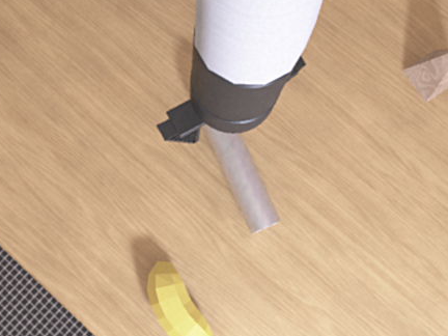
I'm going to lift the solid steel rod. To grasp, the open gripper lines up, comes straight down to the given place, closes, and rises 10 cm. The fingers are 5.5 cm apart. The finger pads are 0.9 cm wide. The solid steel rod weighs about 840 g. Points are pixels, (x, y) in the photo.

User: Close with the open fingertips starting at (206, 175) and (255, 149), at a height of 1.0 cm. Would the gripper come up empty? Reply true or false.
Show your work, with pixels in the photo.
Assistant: Way in: clear.
The fingers overlap it by 2.1 cm from their tips.
Width at the pads: 3.1 cm
Once gripped, the pads press on it head-on.
Weight: about 840 g
Center of mass: (235, 159), 0.1 cm horizontally from the middle of where it's gripped
The pads can hold that.
Answer: false
